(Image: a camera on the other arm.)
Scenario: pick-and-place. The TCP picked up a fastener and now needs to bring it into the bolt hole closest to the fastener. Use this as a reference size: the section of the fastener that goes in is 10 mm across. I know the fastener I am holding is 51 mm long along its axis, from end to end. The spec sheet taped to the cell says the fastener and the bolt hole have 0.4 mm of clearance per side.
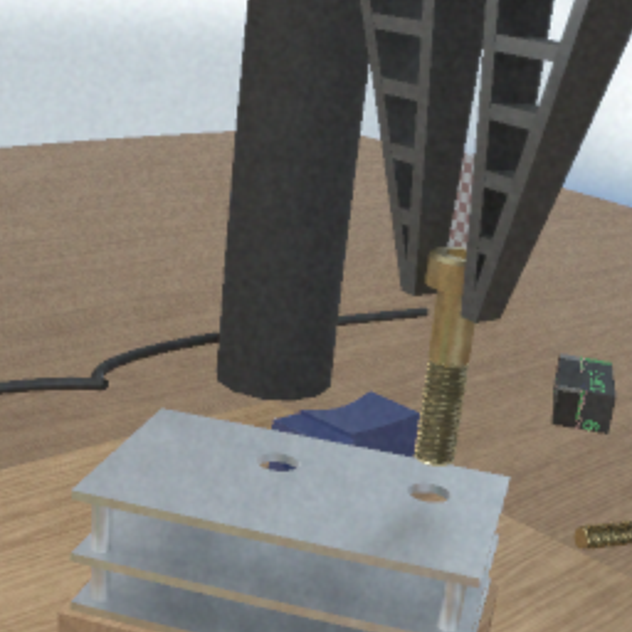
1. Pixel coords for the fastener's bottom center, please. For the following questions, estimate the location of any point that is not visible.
(434, 458)
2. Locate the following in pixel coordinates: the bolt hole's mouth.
(429, 492)
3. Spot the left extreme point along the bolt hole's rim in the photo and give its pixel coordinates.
(407, 489)
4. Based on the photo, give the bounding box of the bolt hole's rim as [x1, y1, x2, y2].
[407, 483, 451, 502]
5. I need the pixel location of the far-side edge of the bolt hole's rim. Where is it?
(430, 483)
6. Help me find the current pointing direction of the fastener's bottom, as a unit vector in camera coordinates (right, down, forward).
[-0.08, 0.91, 0.41]
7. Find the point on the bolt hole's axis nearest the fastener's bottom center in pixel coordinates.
(434, 458)
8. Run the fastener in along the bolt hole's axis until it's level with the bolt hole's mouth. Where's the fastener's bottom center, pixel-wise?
(428, 492)
